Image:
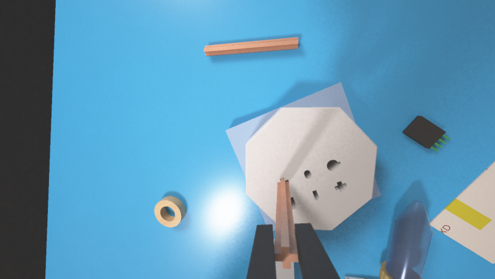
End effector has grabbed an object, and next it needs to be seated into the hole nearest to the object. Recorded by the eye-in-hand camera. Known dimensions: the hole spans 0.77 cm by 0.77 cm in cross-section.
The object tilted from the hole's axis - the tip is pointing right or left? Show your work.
Tip at (283, 183)
50 mm back along its center line: (284, 221)
If it were straight, that would be at (293, 227)
The difference has a component of 7.6 px left
At about 2.31 px/mm, that's 7.6 / 2.31 = 3.3 mm
Its back end leans asin(3.3 / 50) = 4° that way, so its tip points right
=> right
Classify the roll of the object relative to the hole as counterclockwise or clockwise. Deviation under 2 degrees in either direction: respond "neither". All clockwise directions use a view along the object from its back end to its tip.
clockwise
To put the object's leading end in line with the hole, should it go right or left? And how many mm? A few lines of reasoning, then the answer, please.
Tip at (283, 183), hole at (283, 183)
Gap along the axis ≈ 3.8 mm
Pushed straight in, it lands at (282, 181)
Its miss has a component of 0.6 px left
Scale that way ≈ 1.42 px/mm
Offset = 0.6 / 1.42 = 0.4 mm
=> 0.4 mm right
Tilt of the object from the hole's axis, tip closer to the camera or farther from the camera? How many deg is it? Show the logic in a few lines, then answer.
If it were straight, the object would be seen about 22° from end-on
It's seen about 19° from end-on
Its back end leans 22 - 19 = 3° closer to the camera, so its tip points farther from the camera
=> 3 degrees farther
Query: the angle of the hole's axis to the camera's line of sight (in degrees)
22
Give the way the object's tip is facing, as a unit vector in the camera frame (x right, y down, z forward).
[0.17, -0.11, 0.98]
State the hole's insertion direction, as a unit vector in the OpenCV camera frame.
[0.09, -0.15, 0.98]
